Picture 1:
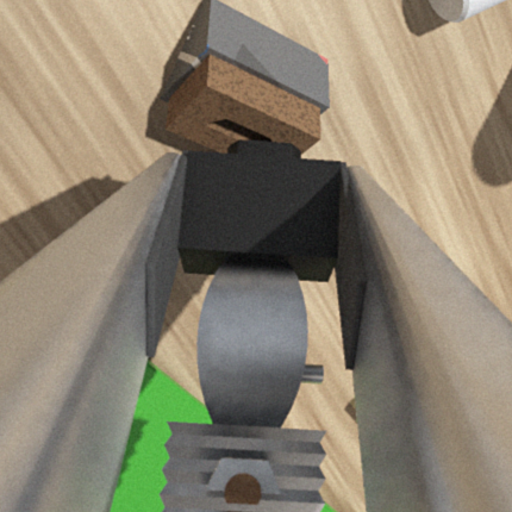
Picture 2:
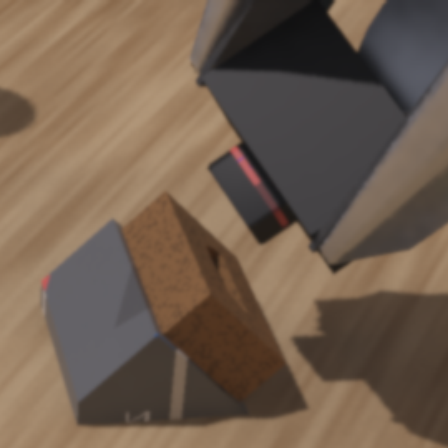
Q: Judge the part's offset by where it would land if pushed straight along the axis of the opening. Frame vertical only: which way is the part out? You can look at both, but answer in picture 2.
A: Toward the top
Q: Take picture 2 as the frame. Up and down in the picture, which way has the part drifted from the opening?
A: Up
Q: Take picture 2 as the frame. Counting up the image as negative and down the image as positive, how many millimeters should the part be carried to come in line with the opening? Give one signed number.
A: +6.9 mm
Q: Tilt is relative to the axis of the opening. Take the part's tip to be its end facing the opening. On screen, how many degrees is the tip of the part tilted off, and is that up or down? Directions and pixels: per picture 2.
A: 6.4°, up
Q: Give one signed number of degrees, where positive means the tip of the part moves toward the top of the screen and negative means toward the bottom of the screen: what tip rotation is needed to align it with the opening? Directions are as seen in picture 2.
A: -6.4
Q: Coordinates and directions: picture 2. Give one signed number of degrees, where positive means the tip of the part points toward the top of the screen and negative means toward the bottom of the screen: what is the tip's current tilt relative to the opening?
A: 6.4
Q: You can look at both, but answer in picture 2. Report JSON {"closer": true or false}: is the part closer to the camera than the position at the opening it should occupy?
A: {"closer": true}
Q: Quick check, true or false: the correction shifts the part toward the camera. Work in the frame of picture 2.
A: False
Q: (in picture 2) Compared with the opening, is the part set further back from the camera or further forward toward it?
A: Further forward
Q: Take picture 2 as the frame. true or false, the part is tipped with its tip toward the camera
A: true
